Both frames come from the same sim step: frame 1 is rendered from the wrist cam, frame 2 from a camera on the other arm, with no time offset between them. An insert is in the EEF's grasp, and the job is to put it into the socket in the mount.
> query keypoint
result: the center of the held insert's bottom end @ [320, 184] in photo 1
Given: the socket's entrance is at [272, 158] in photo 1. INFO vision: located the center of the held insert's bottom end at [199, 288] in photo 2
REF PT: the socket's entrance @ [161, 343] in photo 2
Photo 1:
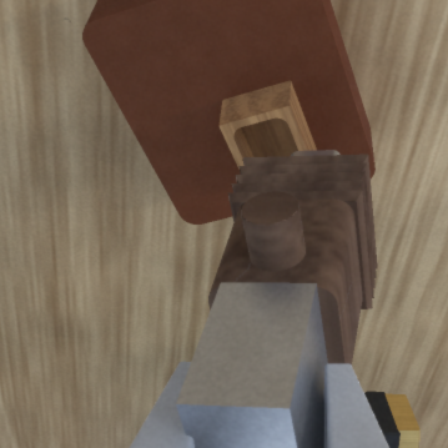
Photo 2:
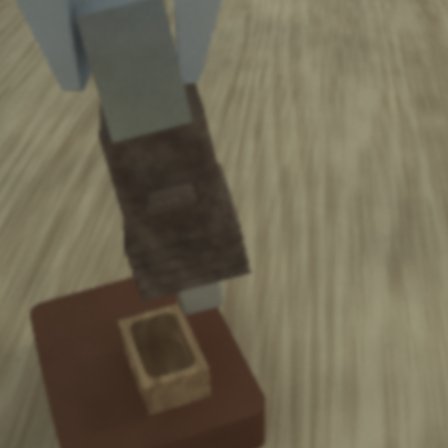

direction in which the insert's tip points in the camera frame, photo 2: [0.15, 0.78, 0.61]
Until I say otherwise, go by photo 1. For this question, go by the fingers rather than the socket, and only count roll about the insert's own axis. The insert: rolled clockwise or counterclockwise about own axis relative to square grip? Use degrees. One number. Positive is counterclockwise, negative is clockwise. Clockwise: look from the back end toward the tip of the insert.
8
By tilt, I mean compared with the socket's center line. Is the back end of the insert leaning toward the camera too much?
Yes
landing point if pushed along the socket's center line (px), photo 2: [203, 330]
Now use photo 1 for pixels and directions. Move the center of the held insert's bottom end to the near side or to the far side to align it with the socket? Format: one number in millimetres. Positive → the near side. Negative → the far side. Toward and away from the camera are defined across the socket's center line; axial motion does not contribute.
-3.6
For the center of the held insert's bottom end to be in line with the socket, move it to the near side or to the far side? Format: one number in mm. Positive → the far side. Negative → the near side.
3.6
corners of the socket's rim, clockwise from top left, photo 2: [127, 323], [173, 310], [198, 365], [148, 380]
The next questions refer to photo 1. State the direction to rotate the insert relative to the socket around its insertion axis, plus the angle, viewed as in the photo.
counterclockwise, 11°
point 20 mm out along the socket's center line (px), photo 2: [151, 280]
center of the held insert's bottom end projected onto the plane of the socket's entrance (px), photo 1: [318, 144]
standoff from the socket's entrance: 13.7 mm
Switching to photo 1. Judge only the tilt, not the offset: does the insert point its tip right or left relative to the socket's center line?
right
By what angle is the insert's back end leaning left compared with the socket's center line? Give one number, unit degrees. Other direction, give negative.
9
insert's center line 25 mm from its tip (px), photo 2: [172, 192]
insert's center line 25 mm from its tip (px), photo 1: [300, 264]
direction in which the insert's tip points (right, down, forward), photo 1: [0.16, -0.59, 0.79]
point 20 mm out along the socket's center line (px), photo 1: [269, 219]
